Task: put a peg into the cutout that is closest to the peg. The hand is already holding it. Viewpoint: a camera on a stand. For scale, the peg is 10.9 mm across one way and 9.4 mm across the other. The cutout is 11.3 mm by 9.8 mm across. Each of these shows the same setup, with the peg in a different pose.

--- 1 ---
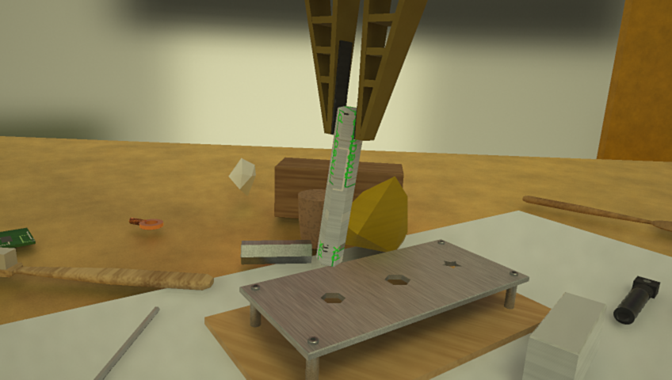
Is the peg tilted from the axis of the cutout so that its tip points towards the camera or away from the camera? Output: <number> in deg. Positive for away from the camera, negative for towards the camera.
8

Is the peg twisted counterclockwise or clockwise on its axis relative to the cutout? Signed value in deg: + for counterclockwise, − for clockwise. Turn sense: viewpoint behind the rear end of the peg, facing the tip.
-9

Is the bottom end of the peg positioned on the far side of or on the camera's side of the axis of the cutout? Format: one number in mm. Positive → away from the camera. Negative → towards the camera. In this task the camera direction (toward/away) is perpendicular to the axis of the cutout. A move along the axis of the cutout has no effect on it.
-8

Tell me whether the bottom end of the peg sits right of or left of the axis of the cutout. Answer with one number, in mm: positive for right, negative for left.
-2
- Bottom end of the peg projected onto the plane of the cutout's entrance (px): (327, 306)
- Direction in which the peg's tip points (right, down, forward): [-0.14, 0.91, 0.38]

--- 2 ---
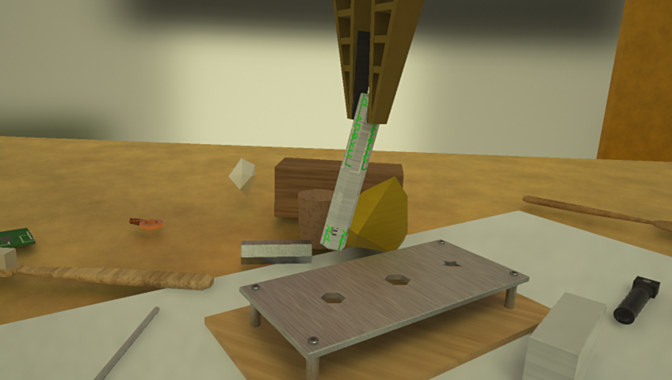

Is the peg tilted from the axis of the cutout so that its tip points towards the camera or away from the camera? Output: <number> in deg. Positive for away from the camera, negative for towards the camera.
-1

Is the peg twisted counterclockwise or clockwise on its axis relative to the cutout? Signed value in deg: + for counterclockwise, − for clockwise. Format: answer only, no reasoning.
8

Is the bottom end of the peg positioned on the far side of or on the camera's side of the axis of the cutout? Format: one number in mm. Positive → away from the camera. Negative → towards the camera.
-4

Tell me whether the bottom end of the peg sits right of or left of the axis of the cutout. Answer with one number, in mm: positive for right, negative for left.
-1
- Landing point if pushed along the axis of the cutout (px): (329, 301)
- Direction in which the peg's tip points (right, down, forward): [-0.26, 0.94, 0.23]

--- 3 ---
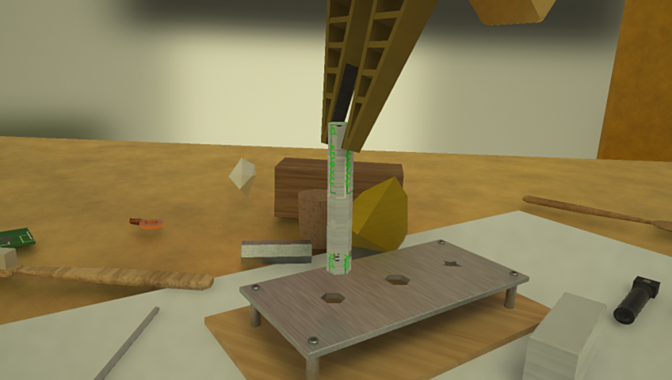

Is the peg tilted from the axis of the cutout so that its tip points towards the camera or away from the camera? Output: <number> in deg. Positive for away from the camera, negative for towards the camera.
-2

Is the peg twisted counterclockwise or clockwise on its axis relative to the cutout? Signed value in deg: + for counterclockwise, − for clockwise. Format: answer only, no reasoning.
8

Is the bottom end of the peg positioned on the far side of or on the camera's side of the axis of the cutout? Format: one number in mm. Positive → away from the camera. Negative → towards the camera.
0

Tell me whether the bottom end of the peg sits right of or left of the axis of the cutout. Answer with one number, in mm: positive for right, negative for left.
2
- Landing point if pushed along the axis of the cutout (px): (337, 298)
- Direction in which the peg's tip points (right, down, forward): [-0.01, 0.98, 0.21]

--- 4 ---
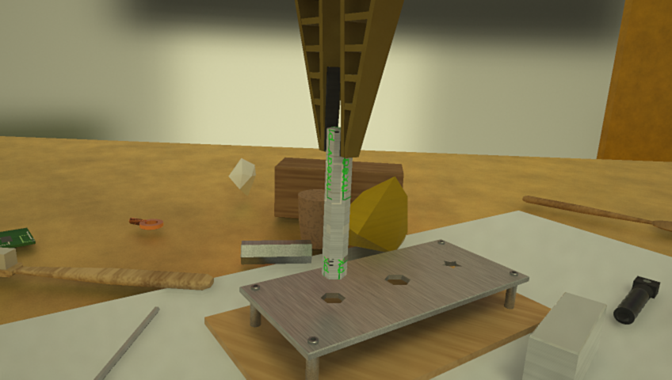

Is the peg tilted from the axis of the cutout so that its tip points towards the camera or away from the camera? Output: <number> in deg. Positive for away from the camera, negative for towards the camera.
0

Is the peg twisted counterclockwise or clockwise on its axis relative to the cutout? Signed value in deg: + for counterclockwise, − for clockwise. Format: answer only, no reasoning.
0

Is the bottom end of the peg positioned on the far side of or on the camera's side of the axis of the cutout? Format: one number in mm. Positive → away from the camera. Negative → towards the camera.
0

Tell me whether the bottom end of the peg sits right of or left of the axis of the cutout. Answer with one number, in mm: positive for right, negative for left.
0
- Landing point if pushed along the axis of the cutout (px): (333, 298)
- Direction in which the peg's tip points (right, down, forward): [-0.04, 0.97, 0.25]

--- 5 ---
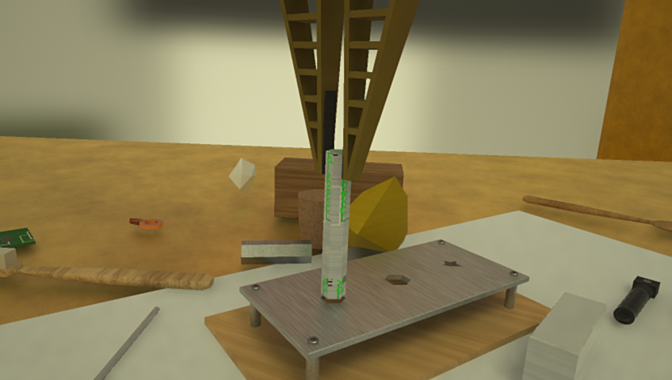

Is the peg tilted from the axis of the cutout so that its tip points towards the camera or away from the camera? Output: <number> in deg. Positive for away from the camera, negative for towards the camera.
0

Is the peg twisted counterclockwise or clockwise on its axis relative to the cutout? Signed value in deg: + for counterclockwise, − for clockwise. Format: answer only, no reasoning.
0

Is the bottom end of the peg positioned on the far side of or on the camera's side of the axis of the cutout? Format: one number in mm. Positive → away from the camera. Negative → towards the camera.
0

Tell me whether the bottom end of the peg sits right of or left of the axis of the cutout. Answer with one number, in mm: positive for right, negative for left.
0
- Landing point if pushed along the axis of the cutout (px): (332, 298)
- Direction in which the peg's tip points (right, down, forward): [-0.04, 0.97, 0.25]

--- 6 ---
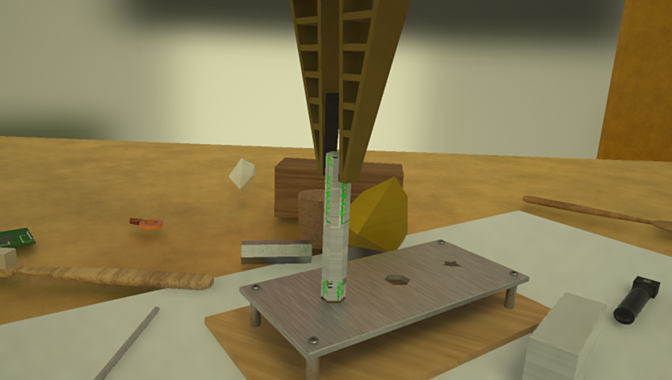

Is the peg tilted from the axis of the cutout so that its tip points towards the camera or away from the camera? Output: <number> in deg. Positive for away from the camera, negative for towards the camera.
0

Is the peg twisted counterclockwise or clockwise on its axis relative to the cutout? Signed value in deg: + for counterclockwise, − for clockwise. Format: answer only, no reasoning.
0

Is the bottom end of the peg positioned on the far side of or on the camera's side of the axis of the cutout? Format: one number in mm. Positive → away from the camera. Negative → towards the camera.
0

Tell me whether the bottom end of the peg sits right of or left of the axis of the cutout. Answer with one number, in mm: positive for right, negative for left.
0
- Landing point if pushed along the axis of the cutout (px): (333, 297)
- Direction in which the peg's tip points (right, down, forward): [-0.04, 0.97, 0.25]

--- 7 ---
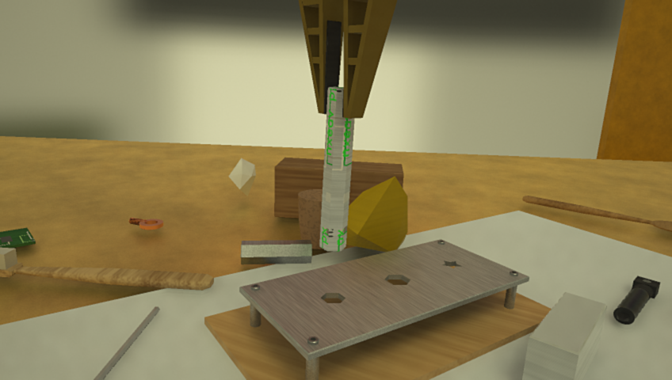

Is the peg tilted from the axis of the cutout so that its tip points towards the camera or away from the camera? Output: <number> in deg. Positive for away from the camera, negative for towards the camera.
1

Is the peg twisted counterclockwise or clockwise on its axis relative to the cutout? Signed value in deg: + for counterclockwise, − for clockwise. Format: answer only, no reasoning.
3

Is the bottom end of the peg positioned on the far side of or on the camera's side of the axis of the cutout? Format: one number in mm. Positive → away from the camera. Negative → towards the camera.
-9

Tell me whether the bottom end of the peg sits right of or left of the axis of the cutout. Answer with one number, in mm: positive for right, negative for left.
-1
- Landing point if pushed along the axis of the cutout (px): (330, 307)
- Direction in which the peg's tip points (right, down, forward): [-0.06, 0.96, 0.28]

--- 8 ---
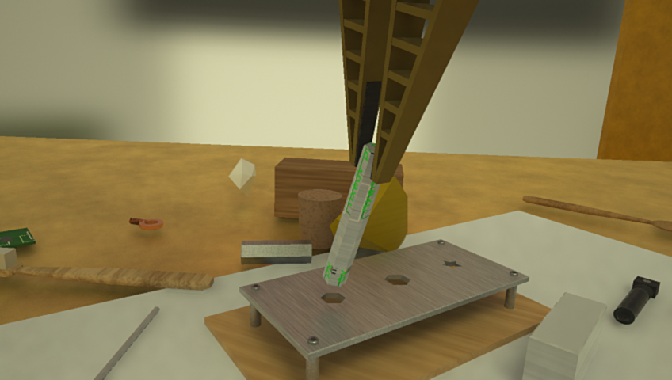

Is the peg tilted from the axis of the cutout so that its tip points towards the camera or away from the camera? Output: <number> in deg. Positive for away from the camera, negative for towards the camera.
12

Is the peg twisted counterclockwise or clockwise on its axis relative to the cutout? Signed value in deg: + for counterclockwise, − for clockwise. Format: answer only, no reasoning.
-4

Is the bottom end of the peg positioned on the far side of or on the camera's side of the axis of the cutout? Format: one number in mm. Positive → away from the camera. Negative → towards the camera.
0

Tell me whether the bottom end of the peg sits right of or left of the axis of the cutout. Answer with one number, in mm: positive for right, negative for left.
0
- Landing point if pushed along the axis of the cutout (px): (333, 297)
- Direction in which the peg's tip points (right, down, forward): [-0.26, 0.86, 0.44]
